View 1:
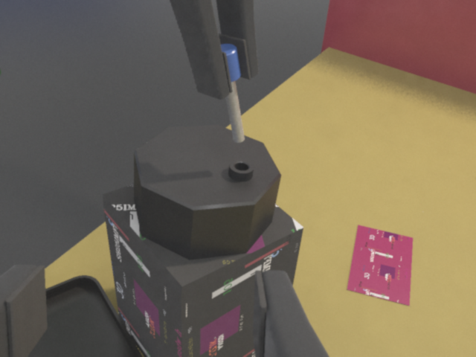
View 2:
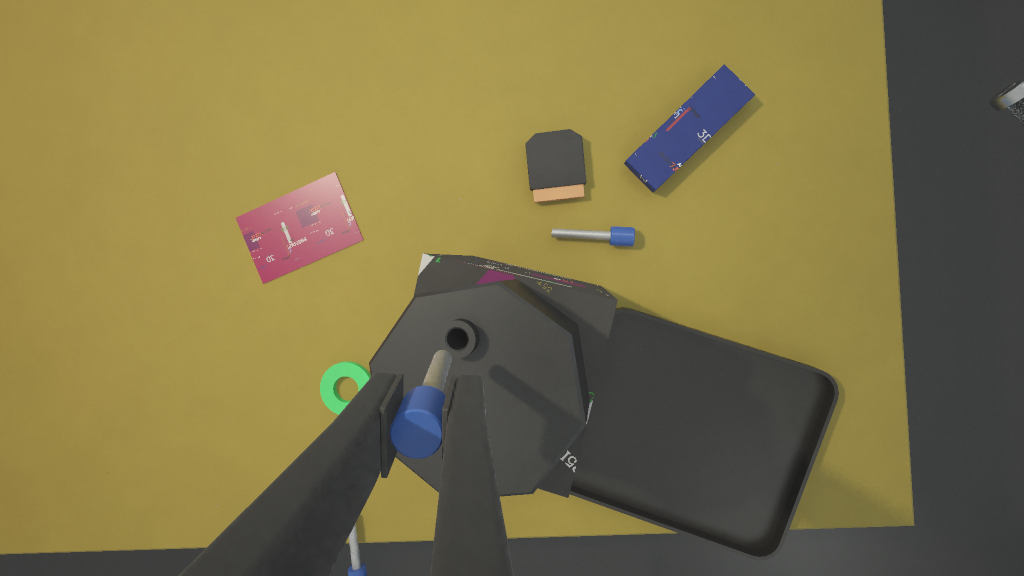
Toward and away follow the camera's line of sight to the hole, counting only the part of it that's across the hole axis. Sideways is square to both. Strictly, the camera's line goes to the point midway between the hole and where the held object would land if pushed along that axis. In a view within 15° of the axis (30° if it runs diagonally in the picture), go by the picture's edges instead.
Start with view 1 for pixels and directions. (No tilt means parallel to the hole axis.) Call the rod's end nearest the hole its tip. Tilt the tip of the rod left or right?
Left
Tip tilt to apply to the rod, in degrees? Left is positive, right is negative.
+14°
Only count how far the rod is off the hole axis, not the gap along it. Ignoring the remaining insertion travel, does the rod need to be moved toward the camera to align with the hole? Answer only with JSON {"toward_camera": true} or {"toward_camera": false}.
{"toward_camera": true}
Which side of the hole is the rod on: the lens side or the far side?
the far side
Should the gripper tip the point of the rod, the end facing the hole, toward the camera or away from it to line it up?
Toward the camera
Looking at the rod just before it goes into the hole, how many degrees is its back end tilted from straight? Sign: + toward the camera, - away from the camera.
+4°
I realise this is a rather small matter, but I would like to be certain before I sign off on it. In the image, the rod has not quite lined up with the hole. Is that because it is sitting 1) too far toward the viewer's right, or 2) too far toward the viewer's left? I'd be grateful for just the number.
2
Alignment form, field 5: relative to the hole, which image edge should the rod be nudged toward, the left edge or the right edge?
Right edge
